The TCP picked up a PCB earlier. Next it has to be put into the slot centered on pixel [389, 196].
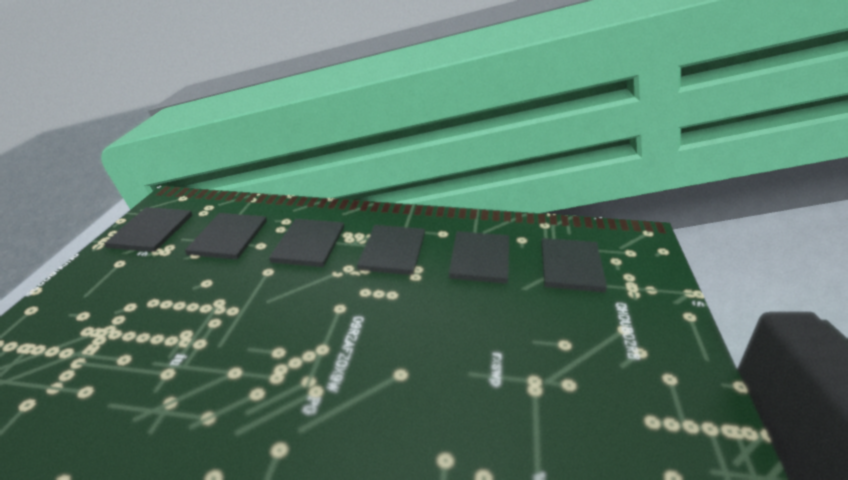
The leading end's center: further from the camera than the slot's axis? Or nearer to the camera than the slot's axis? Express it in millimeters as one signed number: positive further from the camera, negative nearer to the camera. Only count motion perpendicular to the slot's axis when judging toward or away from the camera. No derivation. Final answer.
-3.6
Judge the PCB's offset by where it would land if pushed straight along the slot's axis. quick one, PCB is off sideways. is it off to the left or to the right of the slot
to the right
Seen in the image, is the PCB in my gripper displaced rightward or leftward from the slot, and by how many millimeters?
Rightward, 2.4 mm
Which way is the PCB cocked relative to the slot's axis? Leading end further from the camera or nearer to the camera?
Nearer
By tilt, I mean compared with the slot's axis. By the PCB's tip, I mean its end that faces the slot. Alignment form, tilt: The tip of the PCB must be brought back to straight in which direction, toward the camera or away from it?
The tip must be brought back 2° away from the camera.
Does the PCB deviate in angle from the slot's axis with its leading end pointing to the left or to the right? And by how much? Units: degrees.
Right, 5 degrees
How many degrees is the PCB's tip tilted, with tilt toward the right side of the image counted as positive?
5°
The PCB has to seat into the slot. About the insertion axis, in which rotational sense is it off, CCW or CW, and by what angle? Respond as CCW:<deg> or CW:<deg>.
CW:14
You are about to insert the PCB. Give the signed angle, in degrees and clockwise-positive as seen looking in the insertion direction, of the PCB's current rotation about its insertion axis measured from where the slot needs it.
+14°
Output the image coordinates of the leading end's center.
(399, 206)
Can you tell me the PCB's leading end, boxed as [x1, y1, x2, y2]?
[171, 186, 654, 228]
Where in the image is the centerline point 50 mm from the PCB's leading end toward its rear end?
(313, 432)
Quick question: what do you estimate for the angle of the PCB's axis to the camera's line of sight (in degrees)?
32 degrees
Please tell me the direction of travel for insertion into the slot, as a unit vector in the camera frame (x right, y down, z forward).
[0.06, -0.53, 0.84]
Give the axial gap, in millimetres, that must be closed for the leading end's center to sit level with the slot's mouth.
9.2 mm
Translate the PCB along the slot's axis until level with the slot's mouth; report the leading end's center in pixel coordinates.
(403, 184)
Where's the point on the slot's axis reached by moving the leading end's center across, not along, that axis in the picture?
(383, 219)
